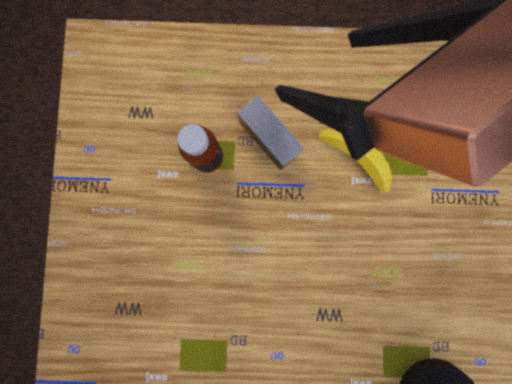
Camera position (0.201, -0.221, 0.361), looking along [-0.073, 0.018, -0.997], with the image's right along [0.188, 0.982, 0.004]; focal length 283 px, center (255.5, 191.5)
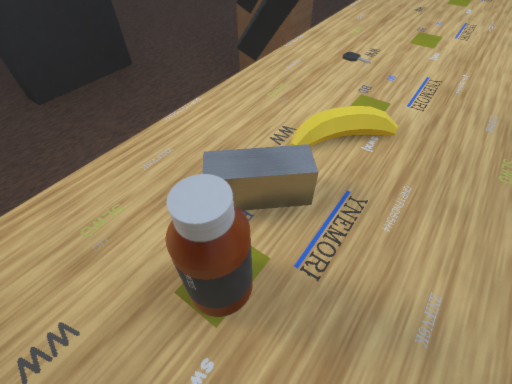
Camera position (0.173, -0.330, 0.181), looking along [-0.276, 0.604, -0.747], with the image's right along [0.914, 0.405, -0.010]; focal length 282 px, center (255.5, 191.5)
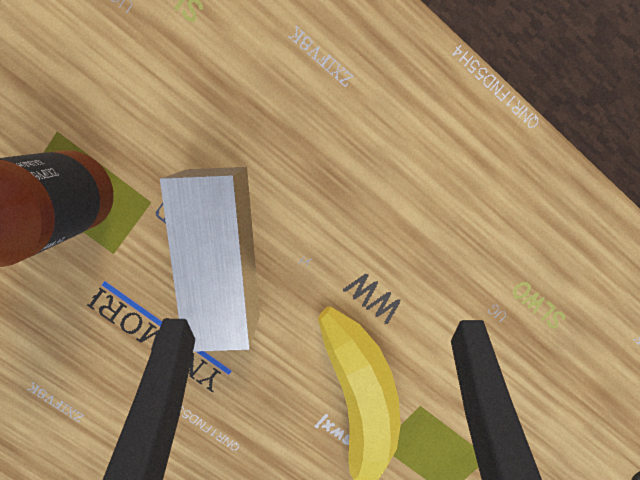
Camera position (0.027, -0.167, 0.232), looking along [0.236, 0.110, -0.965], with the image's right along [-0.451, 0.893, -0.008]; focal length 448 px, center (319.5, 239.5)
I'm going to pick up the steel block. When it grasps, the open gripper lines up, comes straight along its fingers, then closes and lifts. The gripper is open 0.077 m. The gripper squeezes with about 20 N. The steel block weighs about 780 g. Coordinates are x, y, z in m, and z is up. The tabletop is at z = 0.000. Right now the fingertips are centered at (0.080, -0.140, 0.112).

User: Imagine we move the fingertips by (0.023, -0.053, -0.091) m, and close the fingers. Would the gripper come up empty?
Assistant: No.
